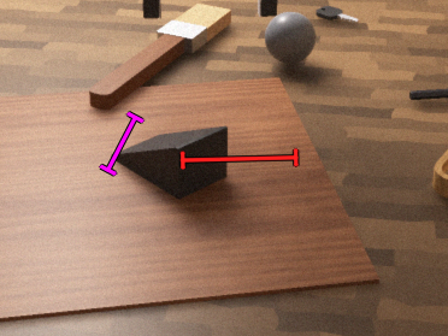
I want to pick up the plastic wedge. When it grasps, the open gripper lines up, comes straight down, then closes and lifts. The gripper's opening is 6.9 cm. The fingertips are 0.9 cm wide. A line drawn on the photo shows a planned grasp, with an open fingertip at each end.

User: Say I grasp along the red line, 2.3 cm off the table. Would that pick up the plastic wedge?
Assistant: No
